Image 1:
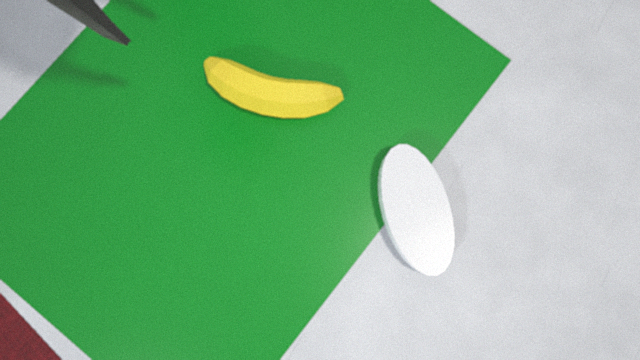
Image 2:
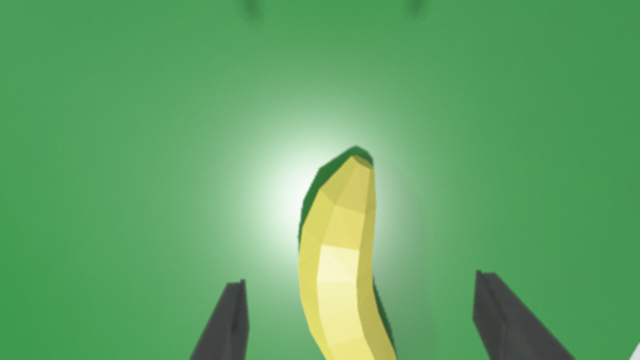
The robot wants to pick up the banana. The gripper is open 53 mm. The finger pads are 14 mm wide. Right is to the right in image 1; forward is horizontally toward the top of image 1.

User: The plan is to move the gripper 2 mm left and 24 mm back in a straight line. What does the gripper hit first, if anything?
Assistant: Nothing
